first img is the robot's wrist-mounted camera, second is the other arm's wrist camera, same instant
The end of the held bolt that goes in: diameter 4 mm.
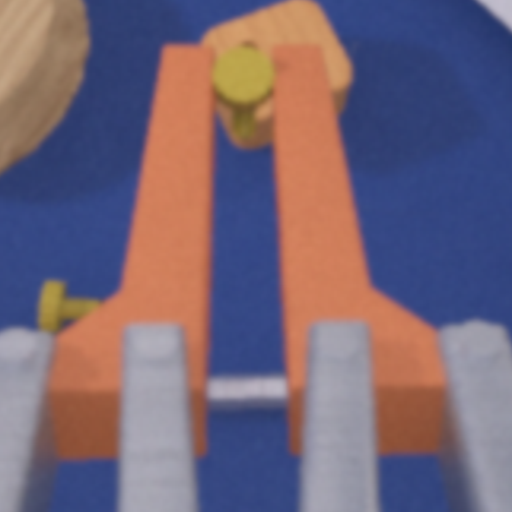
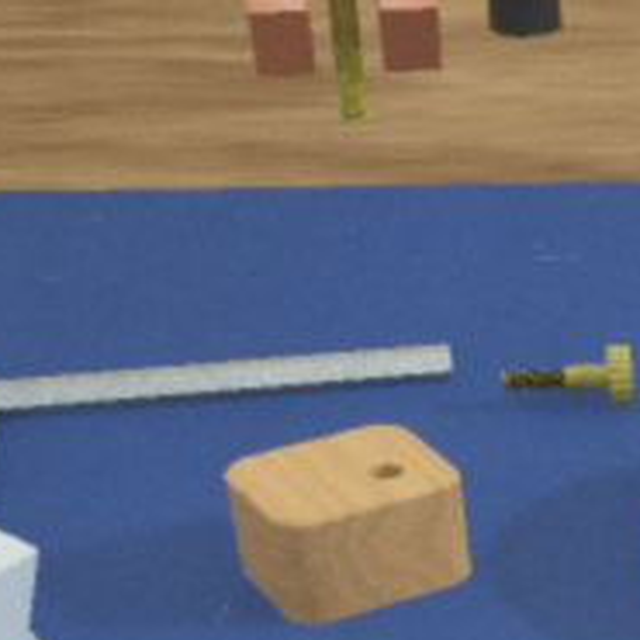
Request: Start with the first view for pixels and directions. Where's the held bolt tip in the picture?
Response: [244, 128]
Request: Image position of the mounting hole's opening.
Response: [248, 51]
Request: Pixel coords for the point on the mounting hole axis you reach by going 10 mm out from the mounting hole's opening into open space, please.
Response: [249, 29]
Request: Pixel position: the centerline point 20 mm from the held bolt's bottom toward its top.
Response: [243, 75]
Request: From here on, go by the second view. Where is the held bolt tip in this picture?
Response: [355, 117]
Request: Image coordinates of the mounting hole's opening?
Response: [386, 472]
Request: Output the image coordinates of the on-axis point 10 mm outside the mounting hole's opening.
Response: [376, 404]
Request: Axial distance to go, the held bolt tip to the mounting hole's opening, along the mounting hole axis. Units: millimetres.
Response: 37.6 mm
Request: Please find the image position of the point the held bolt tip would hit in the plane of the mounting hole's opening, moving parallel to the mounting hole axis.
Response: [389, 374]
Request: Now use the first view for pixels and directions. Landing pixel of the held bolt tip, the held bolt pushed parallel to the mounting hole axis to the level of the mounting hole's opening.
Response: [240, 203]
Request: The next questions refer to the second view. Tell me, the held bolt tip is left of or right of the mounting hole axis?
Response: Right
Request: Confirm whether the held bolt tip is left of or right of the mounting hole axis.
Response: Right
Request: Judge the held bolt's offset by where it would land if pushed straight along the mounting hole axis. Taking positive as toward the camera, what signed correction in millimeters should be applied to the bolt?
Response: +33.8 mm
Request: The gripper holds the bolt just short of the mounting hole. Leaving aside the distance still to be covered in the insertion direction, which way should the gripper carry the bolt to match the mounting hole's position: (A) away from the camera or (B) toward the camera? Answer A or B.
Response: B
